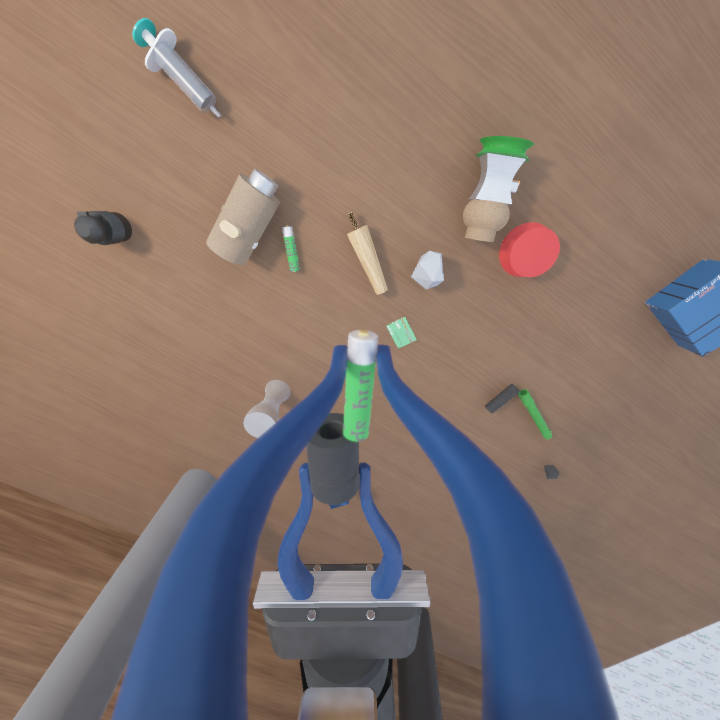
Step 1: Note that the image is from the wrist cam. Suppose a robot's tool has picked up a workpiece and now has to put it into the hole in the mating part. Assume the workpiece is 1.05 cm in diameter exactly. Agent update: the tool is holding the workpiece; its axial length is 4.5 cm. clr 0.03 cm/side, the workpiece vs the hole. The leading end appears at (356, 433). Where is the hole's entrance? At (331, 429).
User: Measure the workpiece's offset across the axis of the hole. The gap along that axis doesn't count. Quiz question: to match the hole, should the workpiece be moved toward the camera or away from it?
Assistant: Away from it
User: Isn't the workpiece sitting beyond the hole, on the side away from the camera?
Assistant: No
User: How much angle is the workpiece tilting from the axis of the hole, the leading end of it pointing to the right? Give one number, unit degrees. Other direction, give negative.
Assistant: -4
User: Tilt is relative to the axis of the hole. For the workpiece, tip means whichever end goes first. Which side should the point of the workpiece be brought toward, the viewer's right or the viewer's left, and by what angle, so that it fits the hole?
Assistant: The viewer's right, 4°
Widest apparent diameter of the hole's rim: 26 px
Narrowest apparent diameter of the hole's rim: 17 px
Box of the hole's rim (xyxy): [318, 421, 344, 438]
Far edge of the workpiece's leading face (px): (355, 425)
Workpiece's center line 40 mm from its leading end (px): (362, 345)
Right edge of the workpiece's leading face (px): (368, 433)
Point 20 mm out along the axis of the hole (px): (329, 389)
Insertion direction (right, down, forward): [0.01, 0.89, 0.45]
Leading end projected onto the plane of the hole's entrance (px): (356, 434)
